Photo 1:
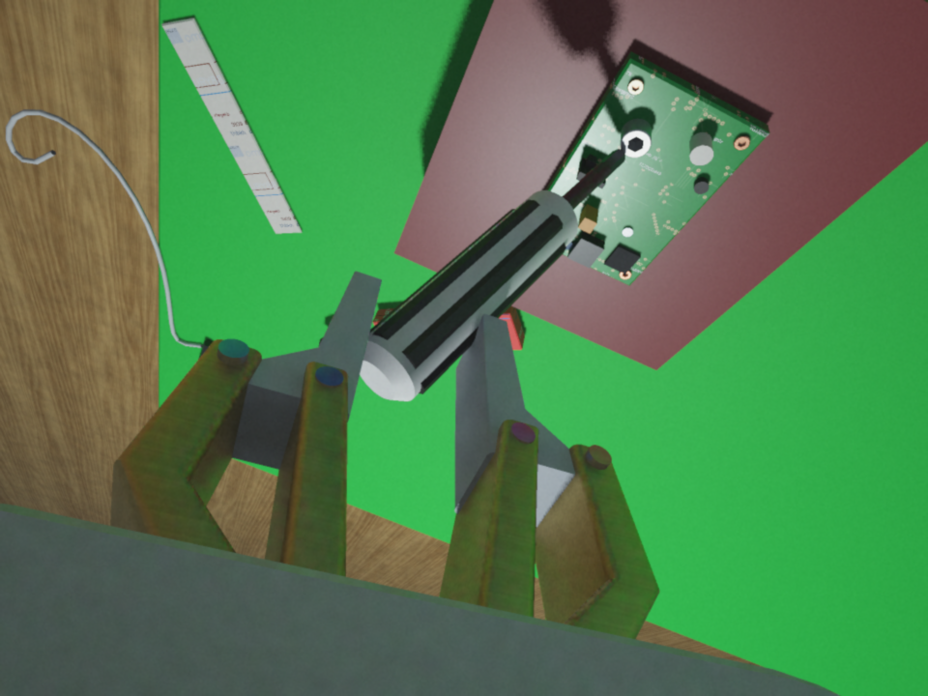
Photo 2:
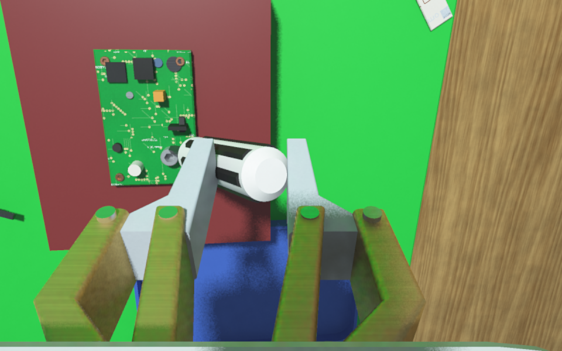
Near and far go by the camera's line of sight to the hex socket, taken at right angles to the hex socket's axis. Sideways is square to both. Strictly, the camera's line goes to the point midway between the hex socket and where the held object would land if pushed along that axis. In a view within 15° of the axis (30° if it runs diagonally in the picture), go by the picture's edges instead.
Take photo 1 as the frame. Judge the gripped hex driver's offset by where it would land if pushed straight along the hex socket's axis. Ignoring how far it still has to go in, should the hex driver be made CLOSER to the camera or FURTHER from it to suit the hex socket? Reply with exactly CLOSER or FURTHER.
CLOSER
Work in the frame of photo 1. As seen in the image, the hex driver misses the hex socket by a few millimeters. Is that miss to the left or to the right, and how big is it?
To the left, 4.6 mm
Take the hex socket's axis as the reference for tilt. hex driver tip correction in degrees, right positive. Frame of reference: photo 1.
-25
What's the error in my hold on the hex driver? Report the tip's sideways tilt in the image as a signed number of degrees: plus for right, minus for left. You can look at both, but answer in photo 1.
25°
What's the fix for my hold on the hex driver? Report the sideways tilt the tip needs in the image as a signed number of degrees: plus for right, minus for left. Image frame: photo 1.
-25°
